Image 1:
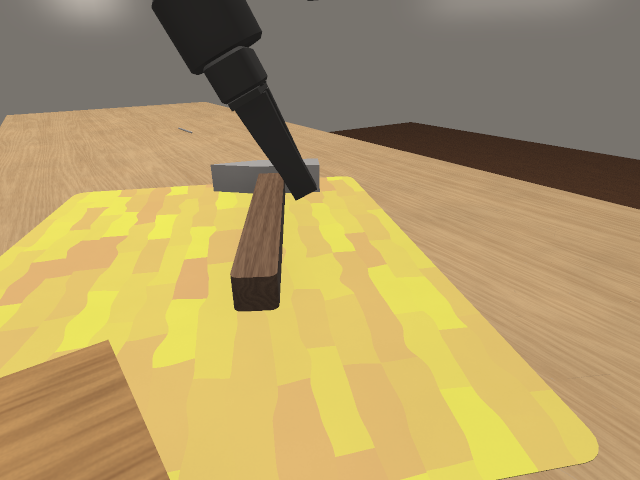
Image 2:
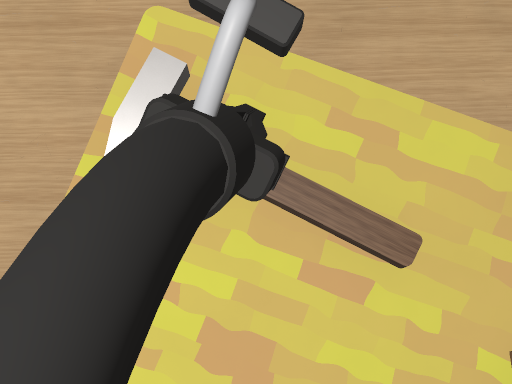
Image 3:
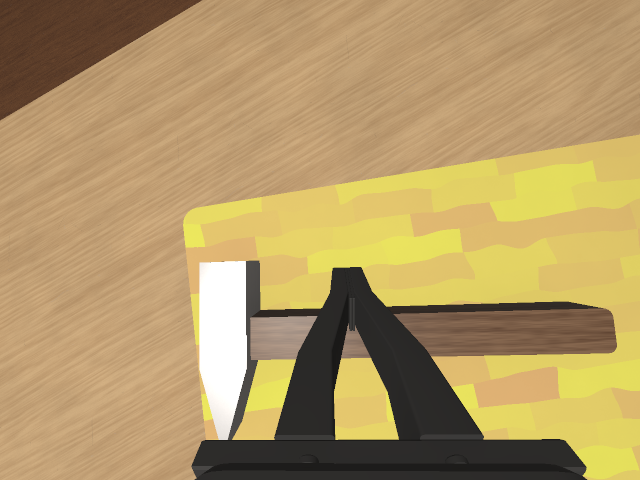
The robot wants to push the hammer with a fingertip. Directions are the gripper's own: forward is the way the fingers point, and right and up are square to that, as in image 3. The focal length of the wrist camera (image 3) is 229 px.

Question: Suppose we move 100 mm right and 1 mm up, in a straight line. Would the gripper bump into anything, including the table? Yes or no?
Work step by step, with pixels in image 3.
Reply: Path of the gripper's tip: [347, 281] to [509, 275]
Height above the table: 19 mm to 19 mm
Nothing is in the way.
Answer: No
